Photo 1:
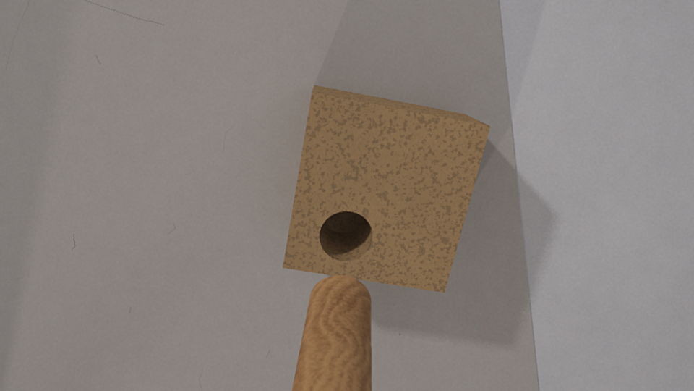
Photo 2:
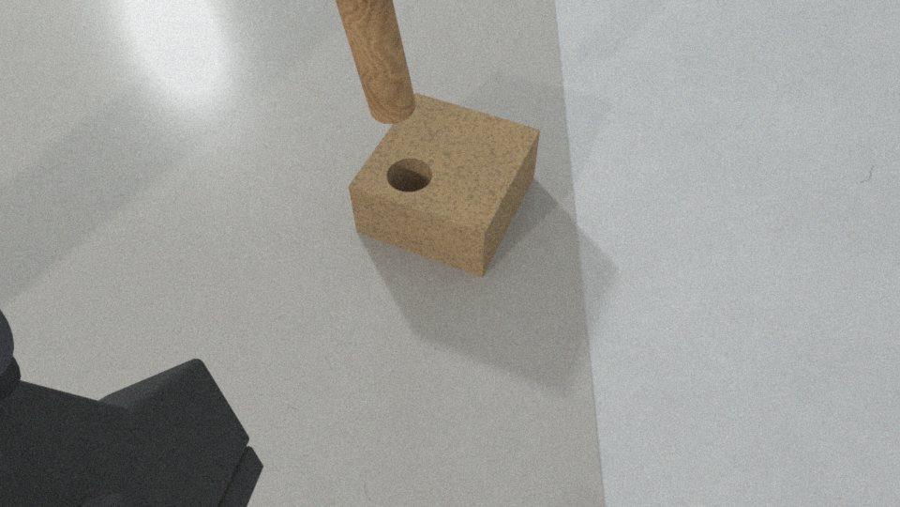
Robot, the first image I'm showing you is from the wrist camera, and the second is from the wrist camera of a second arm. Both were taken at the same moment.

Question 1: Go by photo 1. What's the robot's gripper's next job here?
Tilt the grasped peg's rear end 5.4 deg right and 6.3 deg closer to the camera, pivoting on its leading end. Move the grasped peg 3.2 mm right and 3.0 mm closer to the camera. Then push it straight in.
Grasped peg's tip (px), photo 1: (340, 301)
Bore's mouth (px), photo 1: (346, 236)
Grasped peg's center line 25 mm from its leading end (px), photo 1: (333, 372)
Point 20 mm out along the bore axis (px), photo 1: (348, 262)
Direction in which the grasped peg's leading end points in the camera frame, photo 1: [0.04, -0.40, 0.92]
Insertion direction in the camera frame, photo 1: [-0.05, -0.29, 0.95]
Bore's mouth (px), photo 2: (409, 174)
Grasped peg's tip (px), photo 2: (392, 106)
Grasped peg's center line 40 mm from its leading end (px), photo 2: (367, 12)
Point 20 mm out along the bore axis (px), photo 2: (406, 137)
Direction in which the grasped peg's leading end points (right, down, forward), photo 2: [0.12, 0.52, 0.85]
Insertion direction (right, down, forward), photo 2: [0.01, 0.60, 0.80]
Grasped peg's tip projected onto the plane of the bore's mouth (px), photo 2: (399, 179)
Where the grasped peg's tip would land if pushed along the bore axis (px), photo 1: (337, 245)
